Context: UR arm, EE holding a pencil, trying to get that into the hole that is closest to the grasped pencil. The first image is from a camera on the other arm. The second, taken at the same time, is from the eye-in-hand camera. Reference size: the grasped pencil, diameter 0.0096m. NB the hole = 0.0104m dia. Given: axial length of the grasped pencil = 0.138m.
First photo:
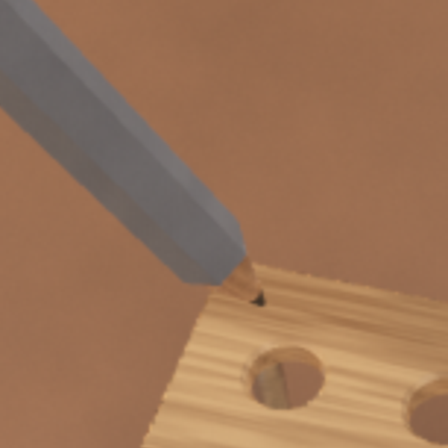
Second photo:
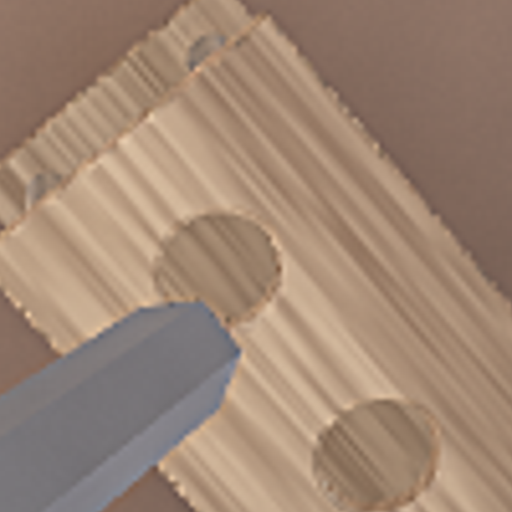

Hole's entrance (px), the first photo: (285, 374)
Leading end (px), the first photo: (262, 303)
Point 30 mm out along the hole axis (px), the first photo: (254, 223)
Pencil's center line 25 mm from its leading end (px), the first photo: (165, 205)
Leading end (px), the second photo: (224, 324)
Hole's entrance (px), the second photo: (220, 272)
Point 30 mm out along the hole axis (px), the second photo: (264, 352)
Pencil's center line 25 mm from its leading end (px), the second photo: (136, 389)
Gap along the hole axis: 16.8 mm
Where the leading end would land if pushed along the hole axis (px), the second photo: (203, 282)
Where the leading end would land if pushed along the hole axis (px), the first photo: (278, 383)

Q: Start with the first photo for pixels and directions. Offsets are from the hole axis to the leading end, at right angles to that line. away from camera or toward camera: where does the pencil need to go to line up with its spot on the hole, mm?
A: away from camera, 1.3 mm

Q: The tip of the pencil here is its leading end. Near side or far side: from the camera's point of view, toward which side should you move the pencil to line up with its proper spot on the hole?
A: Far side

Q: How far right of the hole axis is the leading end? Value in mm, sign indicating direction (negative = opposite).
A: -1.1

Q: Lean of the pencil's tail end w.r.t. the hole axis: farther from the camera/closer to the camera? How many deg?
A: 6 deg closer

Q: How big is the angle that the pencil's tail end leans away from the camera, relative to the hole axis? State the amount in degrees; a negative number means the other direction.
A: -6
